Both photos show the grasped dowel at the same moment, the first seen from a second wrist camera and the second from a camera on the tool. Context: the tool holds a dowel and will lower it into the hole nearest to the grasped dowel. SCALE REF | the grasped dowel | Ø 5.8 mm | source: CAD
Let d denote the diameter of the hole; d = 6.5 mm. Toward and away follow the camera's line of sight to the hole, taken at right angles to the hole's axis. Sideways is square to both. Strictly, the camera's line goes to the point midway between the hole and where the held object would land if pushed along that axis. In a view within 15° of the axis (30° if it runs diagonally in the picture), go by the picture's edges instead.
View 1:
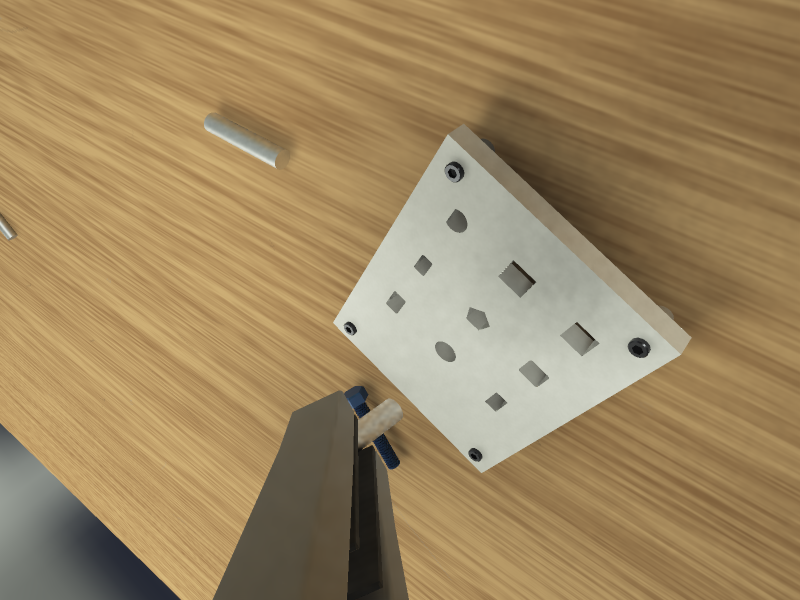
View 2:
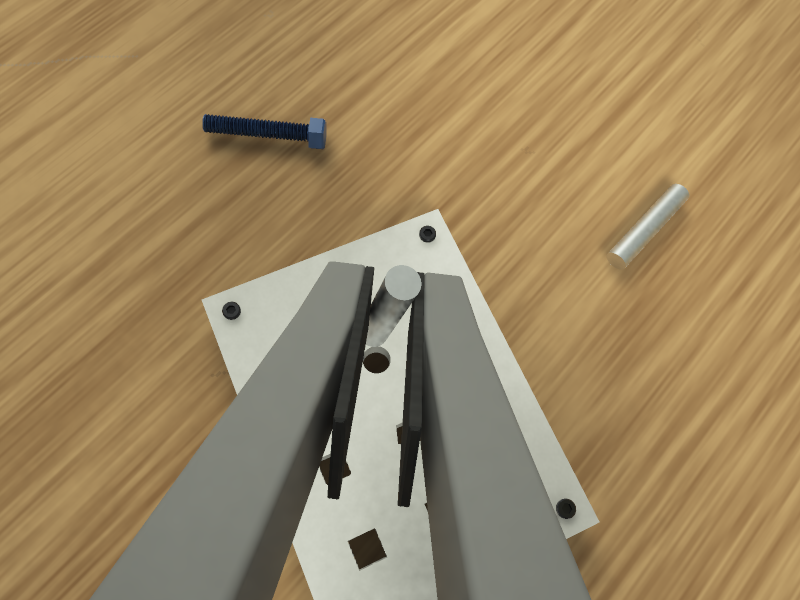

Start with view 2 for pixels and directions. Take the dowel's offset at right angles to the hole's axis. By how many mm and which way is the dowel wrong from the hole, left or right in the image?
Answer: 1.0 mm left

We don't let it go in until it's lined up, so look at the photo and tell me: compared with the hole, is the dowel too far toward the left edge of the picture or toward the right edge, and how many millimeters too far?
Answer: Toward the left edge, 1.0 mm

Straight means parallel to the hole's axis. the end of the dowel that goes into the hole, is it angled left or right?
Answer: left

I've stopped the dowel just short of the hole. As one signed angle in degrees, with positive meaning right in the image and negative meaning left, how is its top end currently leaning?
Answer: 9°
